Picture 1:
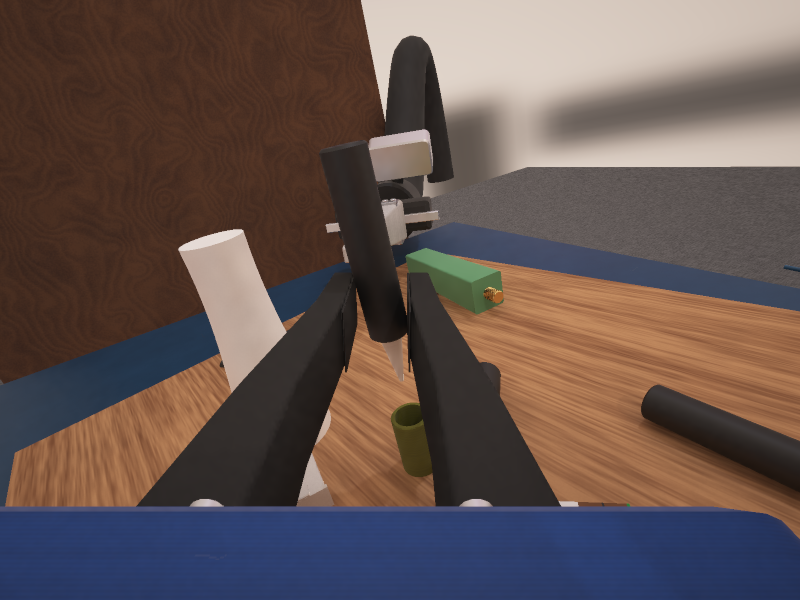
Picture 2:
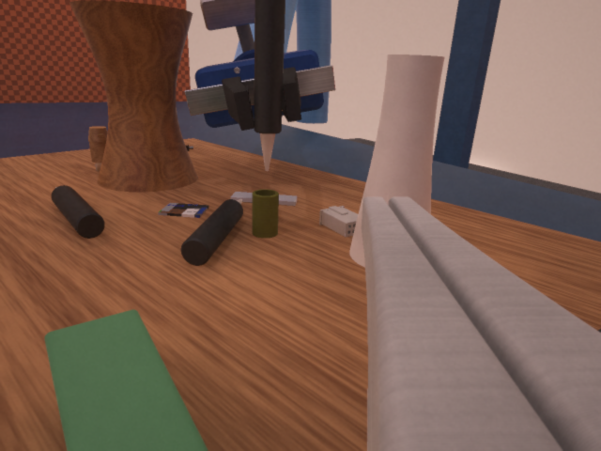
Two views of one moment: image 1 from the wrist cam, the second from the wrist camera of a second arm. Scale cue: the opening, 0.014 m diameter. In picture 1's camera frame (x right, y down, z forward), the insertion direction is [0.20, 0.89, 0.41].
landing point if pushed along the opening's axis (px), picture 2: (266, 194)
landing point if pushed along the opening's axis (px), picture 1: (408, 408)
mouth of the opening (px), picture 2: (265, 192)
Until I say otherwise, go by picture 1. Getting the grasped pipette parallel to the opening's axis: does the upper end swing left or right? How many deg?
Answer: 0°
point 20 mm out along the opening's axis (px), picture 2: (266, 163)
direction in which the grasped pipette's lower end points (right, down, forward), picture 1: [0.21, 0.89, 0.41]
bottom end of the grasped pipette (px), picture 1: (401, 380)
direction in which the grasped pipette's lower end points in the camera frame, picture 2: [-0.05, 0.93, 0.36]
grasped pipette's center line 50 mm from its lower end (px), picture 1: (375, 277)
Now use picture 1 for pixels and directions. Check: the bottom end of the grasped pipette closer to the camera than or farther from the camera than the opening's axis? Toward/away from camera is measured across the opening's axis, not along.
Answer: farther
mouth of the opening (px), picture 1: (409, 415)
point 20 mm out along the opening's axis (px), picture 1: (400, 379)
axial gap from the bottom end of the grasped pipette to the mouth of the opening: 16.1 mm
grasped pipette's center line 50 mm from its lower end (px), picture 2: (268, 88)
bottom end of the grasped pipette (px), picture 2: (266, 170)
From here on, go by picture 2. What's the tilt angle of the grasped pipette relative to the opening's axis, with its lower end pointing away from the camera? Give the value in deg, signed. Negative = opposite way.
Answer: 0
